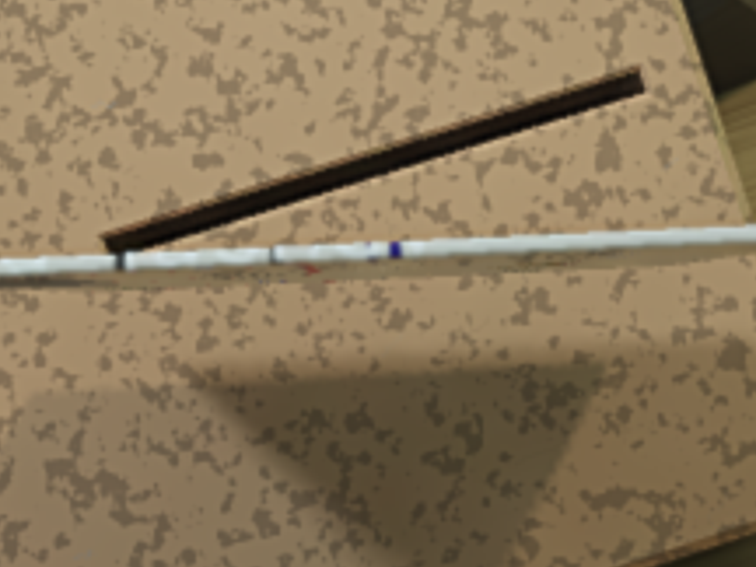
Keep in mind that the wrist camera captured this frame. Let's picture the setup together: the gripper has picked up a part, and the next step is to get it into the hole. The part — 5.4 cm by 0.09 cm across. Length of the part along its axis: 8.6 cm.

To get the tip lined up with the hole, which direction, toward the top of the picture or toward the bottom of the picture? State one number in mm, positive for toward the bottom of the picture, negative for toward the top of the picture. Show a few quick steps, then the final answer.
Tip at (379,274), hole at (377,164)
Gap along the axis ≈ 9.2 mm
Pushed straight in, it lands at (380,273)
Its miss has a component of 108.8 px toward the bottom of the picture
Scale that way ≈ 10.4 px/mm
Offset = 108.8 / 10.4 = 10.5 mm
=> -10.5
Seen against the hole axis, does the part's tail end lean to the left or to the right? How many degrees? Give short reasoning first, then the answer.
Tip at (379,274)
50 mm back along its center line: (379,264)
If it were straight, that would be at (374,280)
The difference has a component of 4.8 px to the right
At about 14.13 px/mm, that's 4.8 / 14.13 = 0.3 mm
Its tail end leans asin(0.3 / 50) = 0° that way
=> 0°
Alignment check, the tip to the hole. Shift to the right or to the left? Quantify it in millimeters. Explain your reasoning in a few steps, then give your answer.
Tip at (379,274), hole at (377,164)
Gap along the axis ≈ 9.2 mm
Pushed straight in, it lands at (380,273)
Its miss has a component of 3.8 px to the right
Scale that way ≈ 10.2 px/mm
Offset = 3.8 / 10.2 = 0.4 mm
=> left, 0.4 mm
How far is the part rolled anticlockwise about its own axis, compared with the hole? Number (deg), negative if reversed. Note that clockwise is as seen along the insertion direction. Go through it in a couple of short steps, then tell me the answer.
Across its tip, its midline runs from (104,286) to (652,262)
Matched to the hole, that would run from (114,359) to (639,191)
So it's rolled about 15° clockwise
=> -15
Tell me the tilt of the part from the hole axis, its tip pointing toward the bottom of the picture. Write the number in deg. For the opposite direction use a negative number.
1
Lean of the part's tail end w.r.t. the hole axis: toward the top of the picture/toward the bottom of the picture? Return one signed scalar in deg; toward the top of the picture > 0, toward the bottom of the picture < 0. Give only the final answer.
1
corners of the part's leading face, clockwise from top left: (104,281), (652,257), (653,266), (104,291)
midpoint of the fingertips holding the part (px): (378,242)
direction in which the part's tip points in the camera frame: [-0.03, 0.23, 0.97]
